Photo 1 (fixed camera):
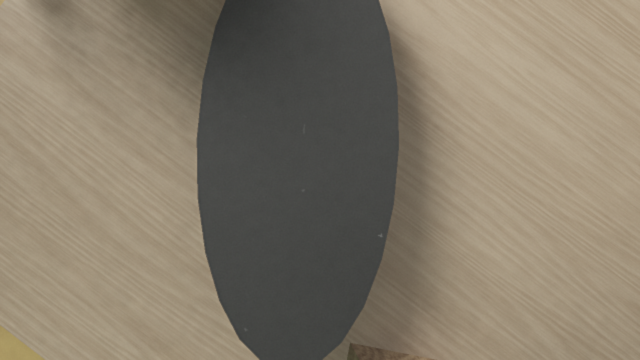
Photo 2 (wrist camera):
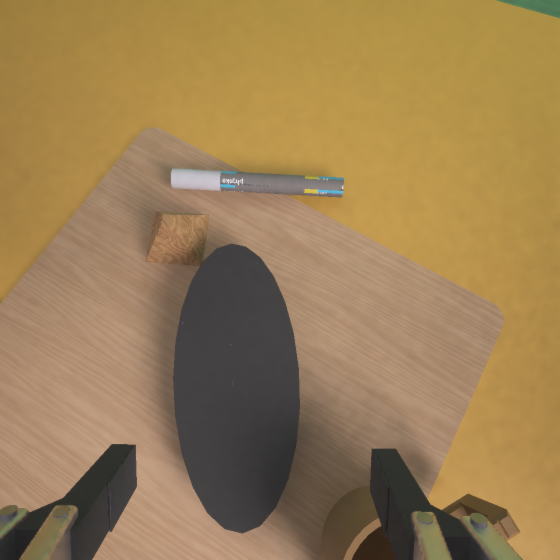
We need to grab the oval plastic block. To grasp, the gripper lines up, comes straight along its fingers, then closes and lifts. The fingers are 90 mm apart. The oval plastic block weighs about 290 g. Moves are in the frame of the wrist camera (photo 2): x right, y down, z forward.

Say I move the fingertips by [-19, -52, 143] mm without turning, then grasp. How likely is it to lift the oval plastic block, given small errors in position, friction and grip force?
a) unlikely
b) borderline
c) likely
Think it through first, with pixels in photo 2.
Open fingertips: [176, 306] and [301, 308]
Their height above the table: 20 mm
Way in: clear.
The fingers overlap it by 9 mm from their tips.
Width at the pads: 77 mm
Once gripped, the pads press on it about 10° from head-on.
Weight: about 290 g
Center of mass: [238, 375]
The pads can hold that.
Answer: c
